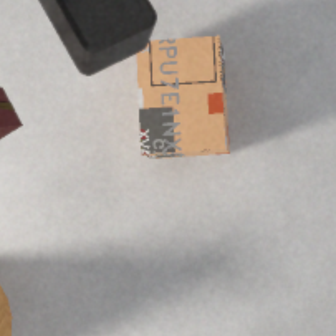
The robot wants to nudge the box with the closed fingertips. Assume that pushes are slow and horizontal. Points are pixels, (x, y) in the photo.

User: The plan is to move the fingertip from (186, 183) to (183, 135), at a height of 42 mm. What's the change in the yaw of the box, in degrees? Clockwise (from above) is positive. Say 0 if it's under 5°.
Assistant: 0
